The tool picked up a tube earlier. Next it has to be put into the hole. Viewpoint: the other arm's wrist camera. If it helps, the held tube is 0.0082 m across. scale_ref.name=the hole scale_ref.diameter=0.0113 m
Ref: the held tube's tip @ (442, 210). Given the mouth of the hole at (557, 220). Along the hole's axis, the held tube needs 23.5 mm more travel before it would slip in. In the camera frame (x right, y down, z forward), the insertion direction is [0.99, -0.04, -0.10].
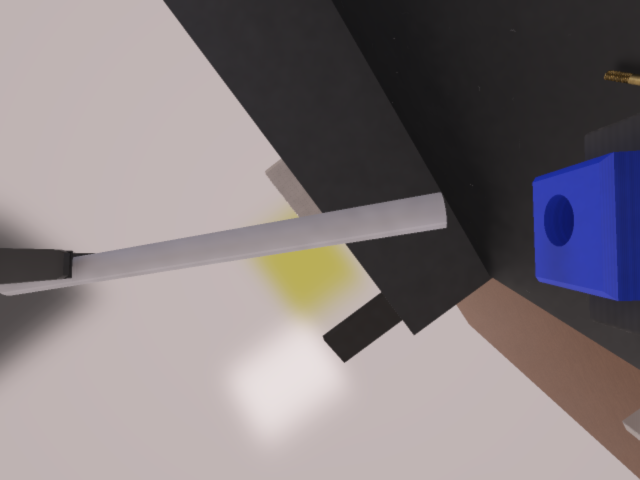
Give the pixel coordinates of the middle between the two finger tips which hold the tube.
(87, 265)
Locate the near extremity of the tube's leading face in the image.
(445, 209)
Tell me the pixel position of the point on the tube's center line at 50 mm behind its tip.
(242, 243)
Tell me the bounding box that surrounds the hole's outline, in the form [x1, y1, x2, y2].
[543, 194, 574, 246]
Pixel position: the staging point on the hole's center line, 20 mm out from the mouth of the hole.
(462, 224)
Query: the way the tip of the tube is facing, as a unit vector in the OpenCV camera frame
[0.96, -0.15, -0.22]
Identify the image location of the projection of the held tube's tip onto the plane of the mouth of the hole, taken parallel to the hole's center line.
(551, 205)
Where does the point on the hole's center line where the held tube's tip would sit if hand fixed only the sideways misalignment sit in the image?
(445, 225)
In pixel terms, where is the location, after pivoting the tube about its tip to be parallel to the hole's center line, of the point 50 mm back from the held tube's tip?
(231, 219)
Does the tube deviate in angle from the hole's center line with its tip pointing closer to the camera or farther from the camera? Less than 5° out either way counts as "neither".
closer
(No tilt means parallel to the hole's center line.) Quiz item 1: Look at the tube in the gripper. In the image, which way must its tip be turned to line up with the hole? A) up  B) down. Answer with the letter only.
B
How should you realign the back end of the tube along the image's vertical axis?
Tilt it up
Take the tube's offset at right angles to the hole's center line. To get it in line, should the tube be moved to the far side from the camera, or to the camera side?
To the camera side, 2.3 mm.
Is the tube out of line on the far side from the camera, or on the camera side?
On the far side from the camera, 2.3 mm.
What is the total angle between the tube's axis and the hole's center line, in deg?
10°
